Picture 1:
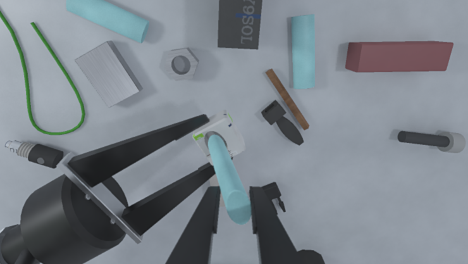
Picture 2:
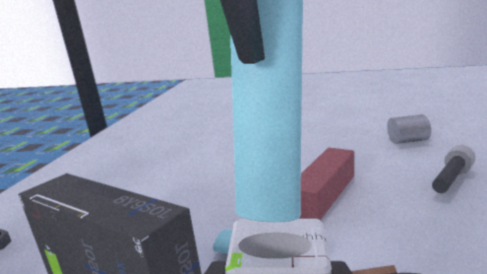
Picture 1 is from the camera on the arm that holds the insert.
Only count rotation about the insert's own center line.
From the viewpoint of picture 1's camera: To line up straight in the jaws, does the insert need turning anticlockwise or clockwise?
clockwise
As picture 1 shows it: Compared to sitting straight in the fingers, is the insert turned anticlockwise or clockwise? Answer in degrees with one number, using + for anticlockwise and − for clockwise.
16
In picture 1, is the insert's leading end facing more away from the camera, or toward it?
away
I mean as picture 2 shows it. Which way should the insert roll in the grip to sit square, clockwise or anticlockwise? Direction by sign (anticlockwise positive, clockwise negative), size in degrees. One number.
-16
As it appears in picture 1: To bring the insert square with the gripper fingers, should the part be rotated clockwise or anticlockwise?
clockwise
